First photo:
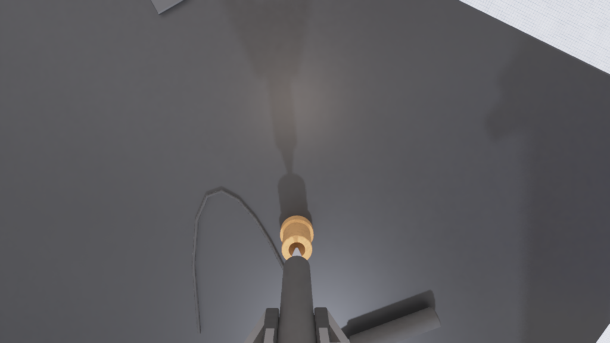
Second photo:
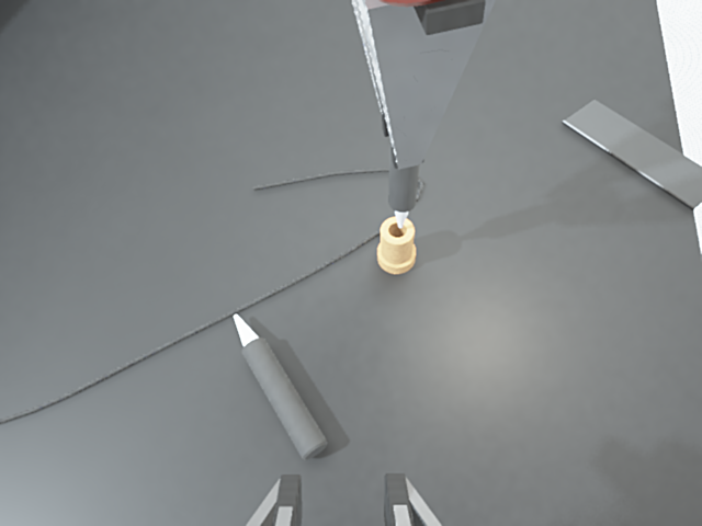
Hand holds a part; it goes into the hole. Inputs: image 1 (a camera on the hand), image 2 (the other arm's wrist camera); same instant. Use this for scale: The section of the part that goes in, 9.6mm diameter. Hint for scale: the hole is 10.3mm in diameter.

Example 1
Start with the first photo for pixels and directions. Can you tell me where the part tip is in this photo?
(296,249)
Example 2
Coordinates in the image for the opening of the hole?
(296,249)
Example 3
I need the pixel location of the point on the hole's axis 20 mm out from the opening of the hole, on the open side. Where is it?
(296,266)
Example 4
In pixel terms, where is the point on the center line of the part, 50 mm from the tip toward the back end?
(296,300)
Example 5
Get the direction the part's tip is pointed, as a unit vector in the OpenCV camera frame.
[-0.02, -0.21, 0.98]
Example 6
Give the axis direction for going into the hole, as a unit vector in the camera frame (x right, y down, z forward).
[-0.02, -0.22, 0.98]
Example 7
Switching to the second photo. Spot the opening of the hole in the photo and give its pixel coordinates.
(397,230)
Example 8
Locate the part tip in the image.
(400,226)
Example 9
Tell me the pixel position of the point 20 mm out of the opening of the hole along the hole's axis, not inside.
(398,207)
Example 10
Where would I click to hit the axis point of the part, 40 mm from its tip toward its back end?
(403,178)
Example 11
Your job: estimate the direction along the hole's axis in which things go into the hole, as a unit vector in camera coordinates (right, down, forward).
[0.06, 0.51, 0.86]
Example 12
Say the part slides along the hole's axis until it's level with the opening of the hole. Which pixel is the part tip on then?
(400,229)
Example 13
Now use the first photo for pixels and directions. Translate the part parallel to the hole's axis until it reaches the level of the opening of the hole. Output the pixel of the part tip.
(296,247)
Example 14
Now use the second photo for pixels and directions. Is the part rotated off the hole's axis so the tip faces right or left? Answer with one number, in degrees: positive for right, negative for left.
0
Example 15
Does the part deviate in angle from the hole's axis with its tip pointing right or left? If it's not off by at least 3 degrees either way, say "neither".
neither
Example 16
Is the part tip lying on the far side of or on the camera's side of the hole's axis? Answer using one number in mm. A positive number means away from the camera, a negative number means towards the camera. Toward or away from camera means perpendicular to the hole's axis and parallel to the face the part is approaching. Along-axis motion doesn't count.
1
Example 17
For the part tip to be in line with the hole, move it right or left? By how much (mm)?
Left, 2 mm
